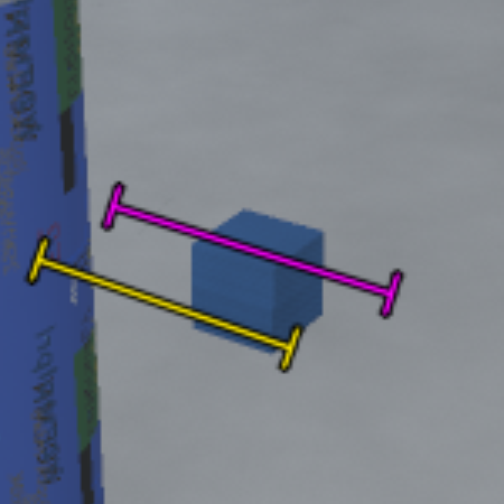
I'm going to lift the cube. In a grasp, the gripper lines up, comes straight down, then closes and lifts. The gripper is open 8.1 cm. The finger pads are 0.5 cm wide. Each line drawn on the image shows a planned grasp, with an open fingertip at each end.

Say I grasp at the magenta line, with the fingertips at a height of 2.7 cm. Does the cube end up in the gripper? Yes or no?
No
